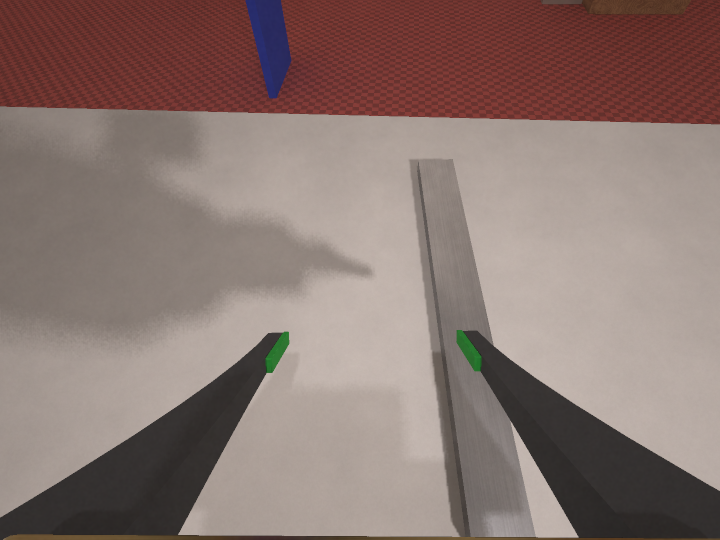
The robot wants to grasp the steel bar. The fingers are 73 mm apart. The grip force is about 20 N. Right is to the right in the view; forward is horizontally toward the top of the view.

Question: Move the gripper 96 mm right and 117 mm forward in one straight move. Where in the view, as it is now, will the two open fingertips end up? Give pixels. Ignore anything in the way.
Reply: (465, 159) and (587, 156)

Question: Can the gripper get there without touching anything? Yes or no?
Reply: Yes

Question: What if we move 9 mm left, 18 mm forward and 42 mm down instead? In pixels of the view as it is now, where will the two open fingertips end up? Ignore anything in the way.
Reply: (289, 339) and (420, 338)

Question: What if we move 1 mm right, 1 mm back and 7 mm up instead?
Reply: (288, 332) and (462, 330)
